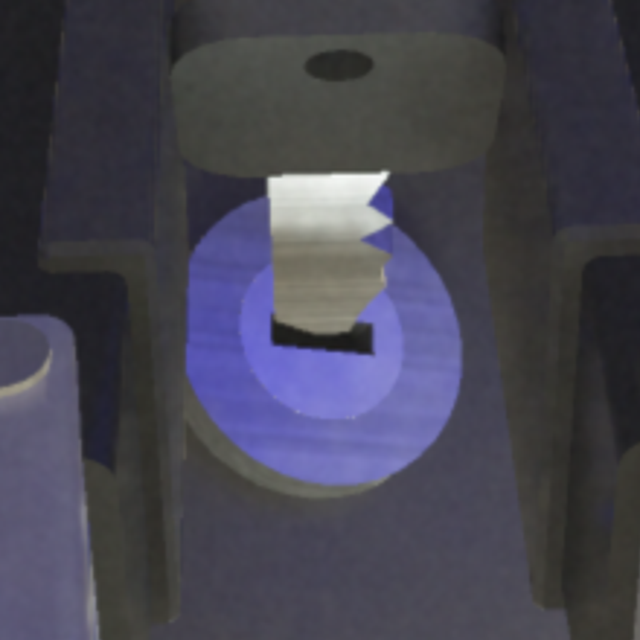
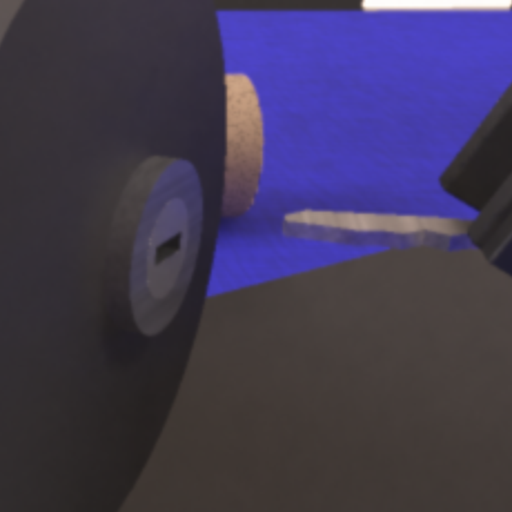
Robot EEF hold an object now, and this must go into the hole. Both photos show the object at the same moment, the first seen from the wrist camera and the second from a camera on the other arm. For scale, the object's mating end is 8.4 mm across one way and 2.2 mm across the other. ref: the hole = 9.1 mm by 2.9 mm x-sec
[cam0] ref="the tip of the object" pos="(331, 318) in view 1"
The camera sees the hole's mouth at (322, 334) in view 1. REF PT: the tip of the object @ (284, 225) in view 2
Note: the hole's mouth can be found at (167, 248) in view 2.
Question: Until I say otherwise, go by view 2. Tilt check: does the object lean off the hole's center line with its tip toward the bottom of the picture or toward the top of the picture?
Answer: Down

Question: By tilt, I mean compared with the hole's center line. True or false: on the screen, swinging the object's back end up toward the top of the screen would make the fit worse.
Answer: True

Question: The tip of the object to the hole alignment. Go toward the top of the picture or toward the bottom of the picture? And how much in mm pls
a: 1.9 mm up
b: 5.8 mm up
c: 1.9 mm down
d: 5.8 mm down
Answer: d

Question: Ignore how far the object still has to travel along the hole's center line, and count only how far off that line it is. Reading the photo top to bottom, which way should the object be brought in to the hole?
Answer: Toward the bottom

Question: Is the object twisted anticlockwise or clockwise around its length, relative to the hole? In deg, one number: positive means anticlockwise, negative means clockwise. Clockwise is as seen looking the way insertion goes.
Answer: -0.2

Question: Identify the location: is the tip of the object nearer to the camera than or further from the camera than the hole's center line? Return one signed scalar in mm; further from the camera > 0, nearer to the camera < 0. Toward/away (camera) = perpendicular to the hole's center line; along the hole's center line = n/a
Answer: 3.8

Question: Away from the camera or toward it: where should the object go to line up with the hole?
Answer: Toward it

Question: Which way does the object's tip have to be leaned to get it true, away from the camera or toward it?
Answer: Away

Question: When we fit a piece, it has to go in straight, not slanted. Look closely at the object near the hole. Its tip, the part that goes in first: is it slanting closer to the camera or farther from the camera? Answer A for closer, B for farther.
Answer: A
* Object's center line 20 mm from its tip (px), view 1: (333, 214)
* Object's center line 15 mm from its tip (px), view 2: (397, 232)
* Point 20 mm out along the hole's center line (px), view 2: (306, 273)
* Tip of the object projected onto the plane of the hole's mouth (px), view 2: (185, 209)
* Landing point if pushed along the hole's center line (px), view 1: (261, 379)
